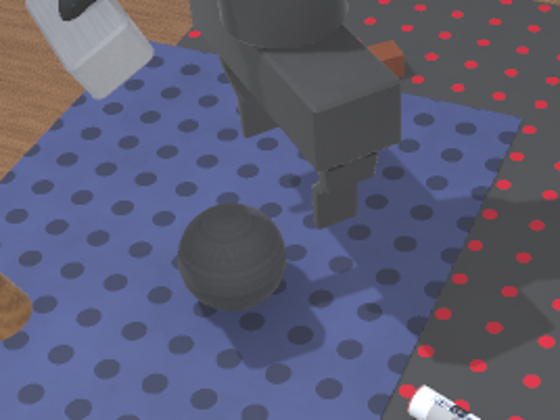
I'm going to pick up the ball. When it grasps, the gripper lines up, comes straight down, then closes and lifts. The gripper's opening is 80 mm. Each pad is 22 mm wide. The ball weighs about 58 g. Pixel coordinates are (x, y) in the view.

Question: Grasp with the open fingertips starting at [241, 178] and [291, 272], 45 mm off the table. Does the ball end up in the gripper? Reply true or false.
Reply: false
